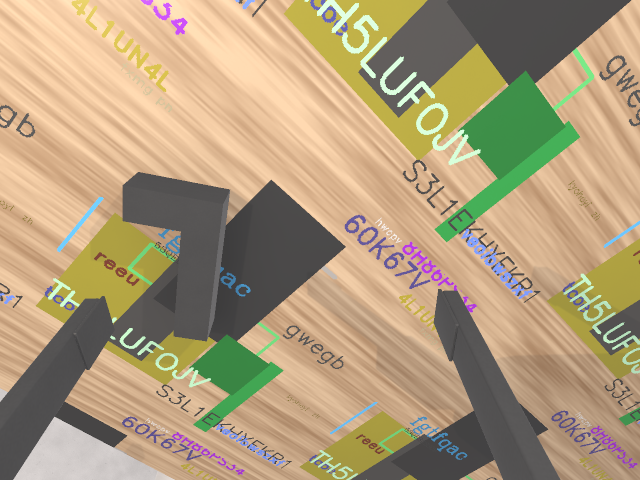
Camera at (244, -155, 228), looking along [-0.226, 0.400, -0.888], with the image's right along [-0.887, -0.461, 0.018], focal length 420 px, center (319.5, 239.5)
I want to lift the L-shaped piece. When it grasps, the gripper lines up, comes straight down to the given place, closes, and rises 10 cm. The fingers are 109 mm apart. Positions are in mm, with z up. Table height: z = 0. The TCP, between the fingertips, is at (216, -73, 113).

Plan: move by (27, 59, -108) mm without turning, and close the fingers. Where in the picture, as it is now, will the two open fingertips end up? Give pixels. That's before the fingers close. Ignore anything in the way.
(115, 258) and (296, 254)

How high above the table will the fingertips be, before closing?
5 mm

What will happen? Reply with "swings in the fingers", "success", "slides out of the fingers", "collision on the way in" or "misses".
success
